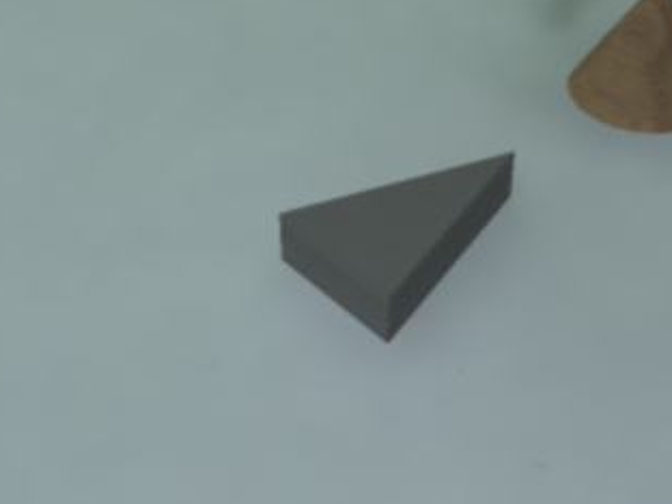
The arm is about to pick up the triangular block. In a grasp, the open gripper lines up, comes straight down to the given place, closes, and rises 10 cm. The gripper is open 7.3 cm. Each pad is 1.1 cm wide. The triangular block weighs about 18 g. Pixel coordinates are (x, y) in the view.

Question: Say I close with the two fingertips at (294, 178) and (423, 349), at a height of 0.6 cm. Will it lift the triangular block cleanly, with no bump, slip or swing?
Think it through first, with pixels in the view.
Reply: Way in: clear.
The fingers overlap it by 0.9 cm from their tips.
Width at the pads: 3.9 cm
Once gripped, the pads press on it head-on.
Weight: about 18 g
Center of mass: (396, 240), 1.4 cm horizontally from the middle of where it's gripped
The pads can hold that.
Answer: Yes.
